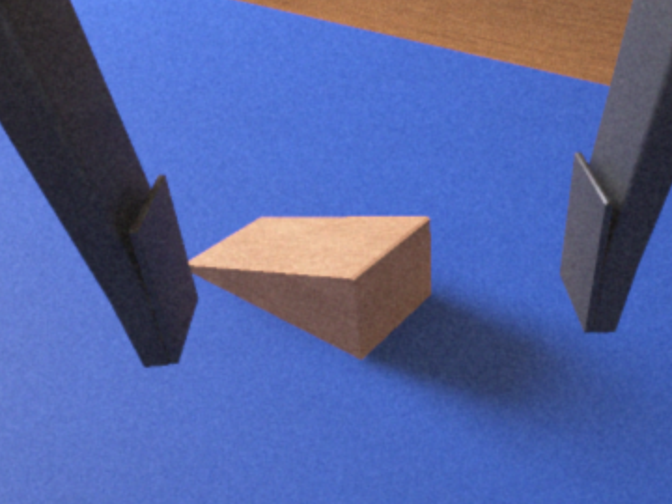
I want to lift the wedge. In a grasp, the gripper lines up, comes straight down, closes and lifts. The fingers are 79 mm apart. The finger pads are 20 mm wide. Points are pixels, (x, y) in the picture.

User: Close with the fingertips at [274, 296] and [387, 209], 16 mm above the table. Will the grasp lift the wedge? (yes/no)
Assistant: yes
